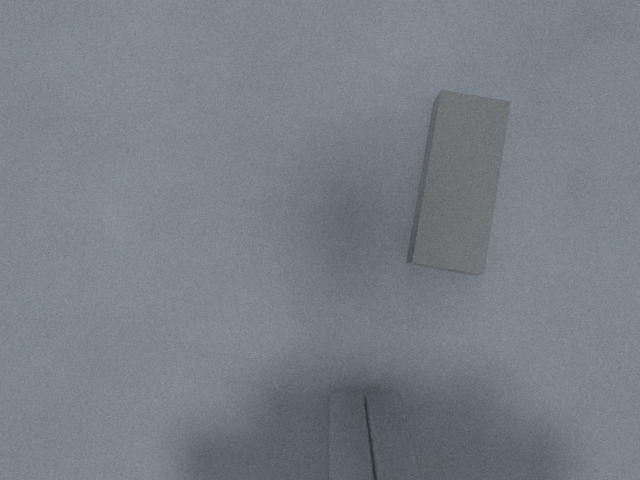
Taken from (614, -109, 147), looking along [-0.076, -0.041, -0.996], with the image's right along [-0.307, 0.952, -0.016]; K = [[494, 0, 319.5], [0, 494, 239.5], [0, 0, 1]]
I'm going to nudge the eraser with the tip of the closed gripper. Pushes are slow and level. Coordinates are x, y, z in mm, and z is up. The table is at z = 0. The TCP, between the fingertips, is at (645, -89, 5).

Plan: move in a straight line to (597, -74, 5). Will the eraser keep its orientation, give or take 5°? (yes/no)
no

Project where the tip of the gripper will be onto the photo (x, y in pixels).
(462, 261)

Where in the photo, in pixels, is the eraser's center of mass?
(457, 184)
